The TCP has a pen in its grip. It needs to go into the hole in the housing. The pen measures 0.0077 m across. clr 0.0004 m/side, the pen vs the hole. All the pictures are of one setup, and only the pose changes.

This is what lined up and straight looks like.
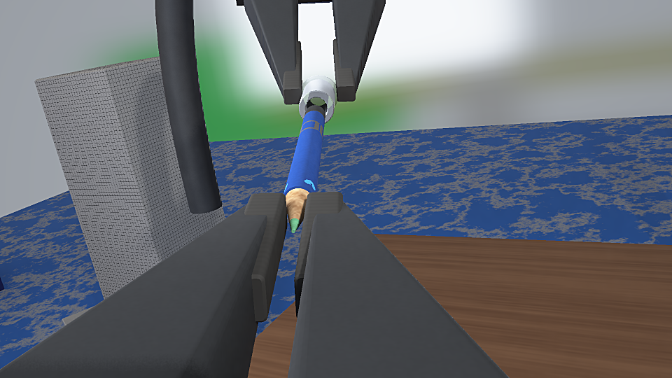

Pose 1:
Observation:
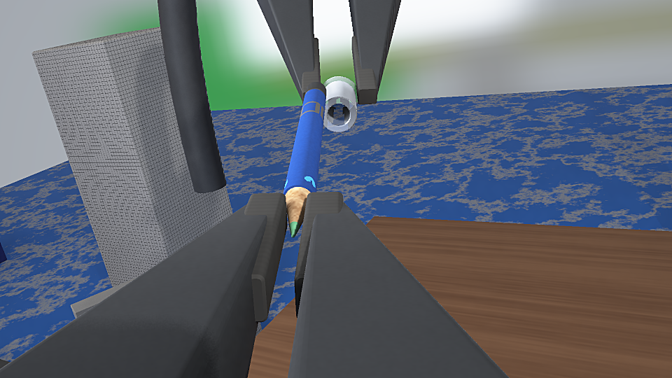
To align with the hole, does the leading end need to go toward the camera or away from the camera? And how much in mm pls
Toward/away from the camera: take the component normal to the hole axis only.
away, 9 mm
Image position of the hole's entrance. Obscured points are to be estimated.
x=338, y=115

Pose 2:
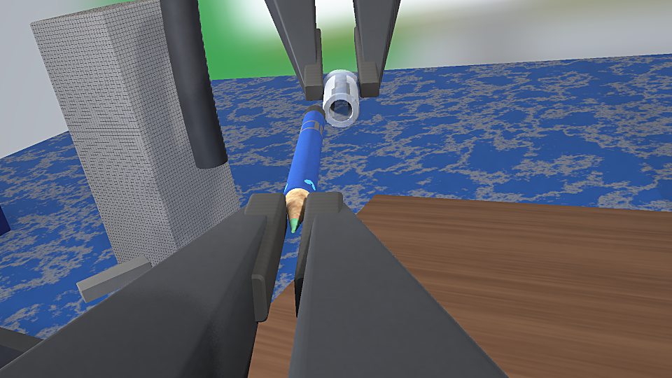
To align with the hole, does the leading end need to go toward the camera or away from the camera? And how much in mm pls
toward, 1 mm
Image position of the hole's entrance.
x=341, y=110

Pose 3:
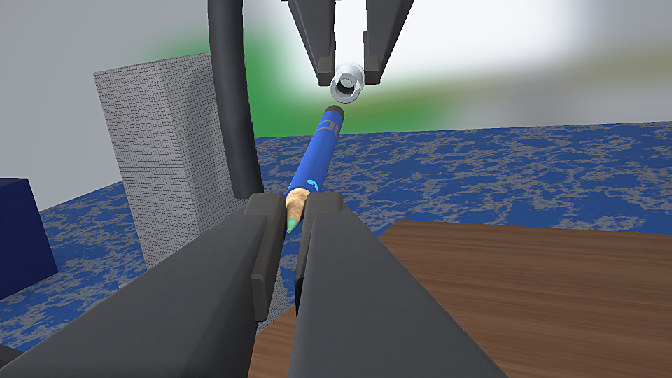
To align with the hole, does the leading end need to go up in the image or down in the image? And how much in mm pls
0 mm
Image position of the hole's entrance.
x=345, y=88

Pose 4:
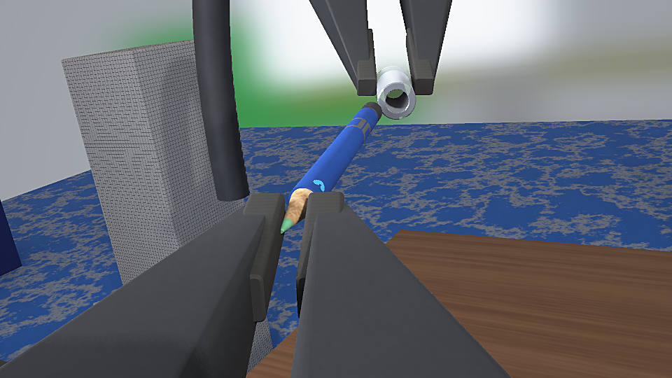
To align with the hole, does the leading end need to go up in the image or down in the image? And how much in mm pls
up, 4 mm
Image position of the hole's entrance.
x=397, y=101

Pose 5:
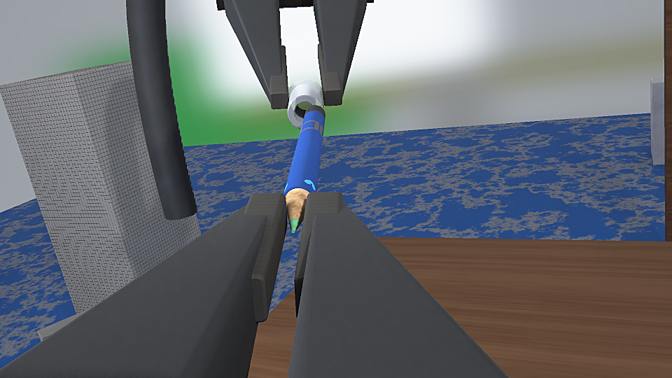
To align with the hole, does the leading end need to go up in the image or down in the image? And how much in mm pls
down, 2 mm
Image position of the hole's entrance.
x=305, y=112

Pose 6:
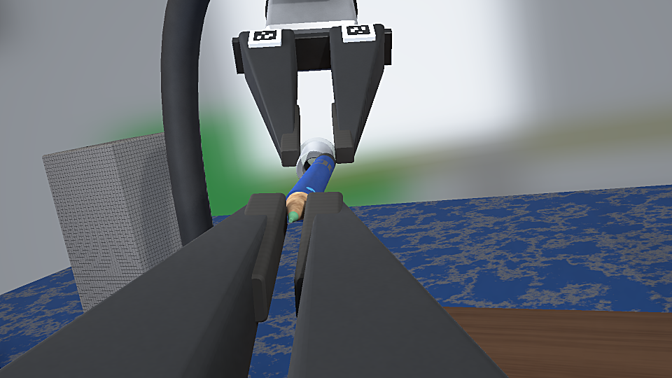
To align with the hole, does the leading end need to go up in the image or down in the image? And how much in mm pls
down, 3 mm
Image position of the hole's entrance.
x=314, y=169

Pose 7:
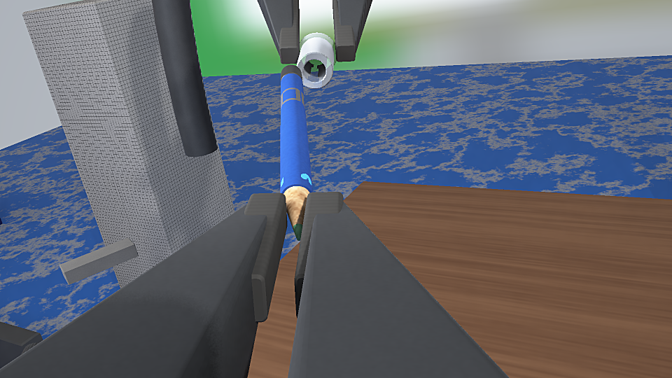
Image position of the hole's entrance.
x=314, y=71
